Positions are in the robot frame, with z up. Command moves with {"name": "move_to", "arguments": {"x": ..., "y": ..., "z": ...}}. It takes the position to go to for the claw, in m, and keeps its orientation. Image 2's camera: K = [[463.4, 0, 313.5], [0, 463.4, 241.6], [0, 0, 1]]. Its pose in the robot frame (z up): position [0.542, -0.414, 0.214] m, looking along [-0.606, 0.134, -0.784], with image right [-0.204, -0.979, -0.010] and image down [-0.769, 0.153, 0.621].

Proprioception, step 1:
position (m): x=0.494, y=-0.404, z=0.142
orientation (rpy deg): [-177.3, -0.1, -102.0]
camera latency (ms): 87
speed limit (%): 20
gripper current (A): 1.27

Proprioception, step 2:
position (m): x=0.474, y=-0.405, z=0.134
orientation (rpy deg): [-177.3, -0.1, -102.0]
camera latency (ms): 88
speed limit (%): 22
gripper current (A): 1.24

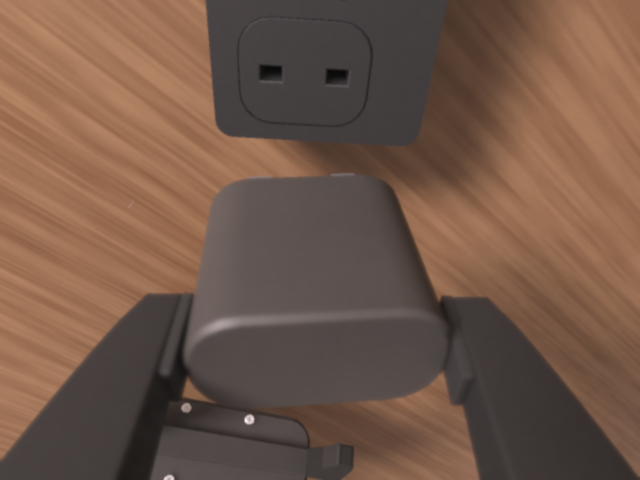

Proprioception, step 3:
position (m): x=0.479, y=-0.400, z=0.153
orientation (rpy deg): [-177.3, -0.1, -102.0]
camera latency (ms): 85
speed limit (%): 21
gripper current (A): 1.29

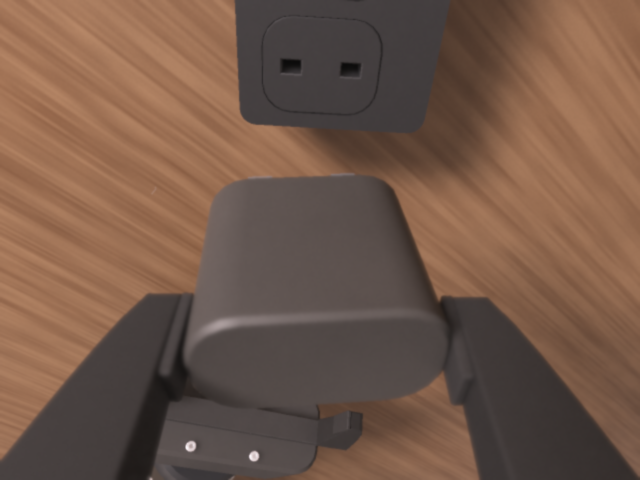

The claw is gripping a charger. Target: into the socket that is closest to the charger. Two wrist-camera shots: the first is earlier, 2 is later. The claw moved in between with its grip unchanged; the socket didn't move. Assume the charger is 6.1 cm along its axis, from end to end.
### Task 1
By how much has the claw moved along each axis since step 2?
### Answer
x=0.005, y=0.005, z=0.019
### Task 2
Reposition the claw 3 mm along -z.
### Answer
{"name": "move_to", "arguments": {"x": 0.479, "y": -0.400, "z": 0.150}}
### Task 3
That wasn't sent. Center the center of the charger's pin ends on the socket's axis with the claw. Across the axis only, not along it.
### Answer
{"name": "move_to", "arguments": {"x": 0.486, "y": -0.407, "z": 0.153}}
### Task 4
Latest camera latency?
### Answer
85 ms
